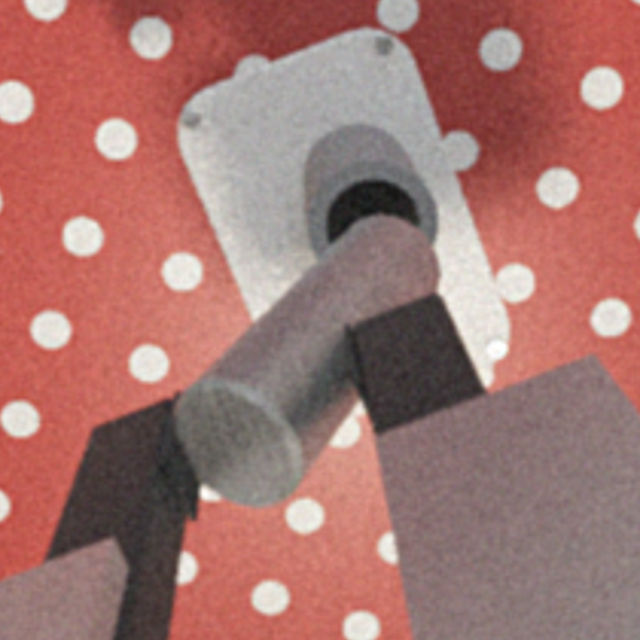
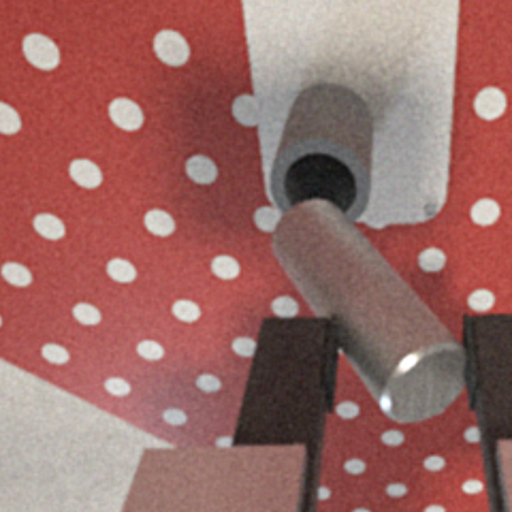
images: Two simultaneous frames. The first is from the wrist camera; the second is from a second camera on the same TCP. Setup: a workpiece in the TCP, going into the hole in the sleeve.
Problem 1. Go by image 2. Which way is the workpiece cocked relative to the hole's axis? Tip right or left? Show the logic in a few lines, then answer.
Tip at [308, 234]
50 mm back along its center line: [408, 360]
If it were straight, that would be at [283, 372]
The difference has a component of 122.1 px right
At about 5.27 px/mm, that's 122.1 / 5.27 = 23.2 mm
Its back end leans asin(23.2 / 50) = 28° that way, so its tip points left
So: left
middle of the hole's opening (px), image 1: [373, 225]
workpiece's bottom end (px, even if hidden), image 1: [390, 263]
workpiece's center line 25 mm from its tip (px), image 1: [335, 328]
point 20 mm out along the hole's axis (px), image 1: [383, 255]
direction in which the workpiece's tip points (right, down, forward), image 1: [0.45, -0.32, 0.83]
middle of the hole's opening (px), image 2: [320, 187]
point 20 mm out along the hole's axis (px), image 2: [314, 224]
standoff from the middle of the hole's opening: 25.1 mm
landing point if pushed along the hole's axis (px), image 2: [317, 187]
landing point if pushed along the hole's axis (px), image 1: [377, 224]

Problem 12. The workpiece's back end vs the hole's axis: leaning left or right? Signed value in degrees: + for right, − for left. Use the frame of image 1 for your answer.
-28

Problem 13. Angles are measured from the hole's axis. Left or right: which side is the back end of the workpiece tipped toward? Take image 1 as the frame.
Left
